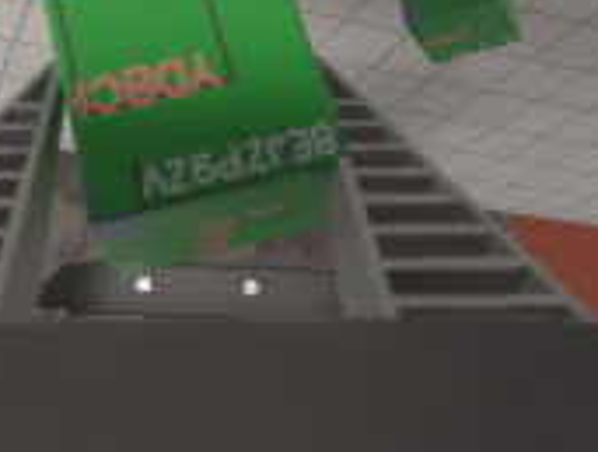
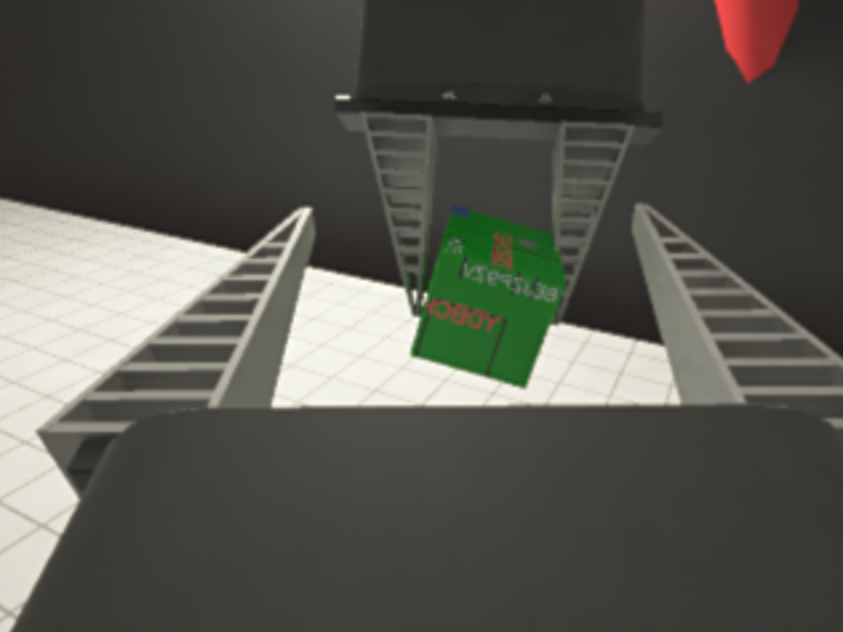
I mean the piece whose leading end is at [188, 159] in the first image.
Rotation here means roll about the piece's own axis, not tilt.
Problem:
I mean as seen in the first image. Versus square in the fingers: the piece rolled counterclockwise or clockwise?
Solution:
counterclockwise

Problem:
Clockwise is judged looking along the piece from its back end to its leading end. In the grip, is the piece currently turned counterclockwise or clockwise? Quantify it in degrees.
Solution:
counterclockwise, 14°

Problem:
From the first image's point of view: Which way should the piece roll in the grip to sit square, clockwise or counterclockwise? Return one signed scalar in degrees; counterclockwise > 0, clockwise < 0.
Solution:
-14

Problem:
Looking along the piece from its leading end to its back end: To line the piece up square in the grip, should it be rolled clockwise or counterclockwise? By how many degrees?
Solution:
counterclockwise, 14°
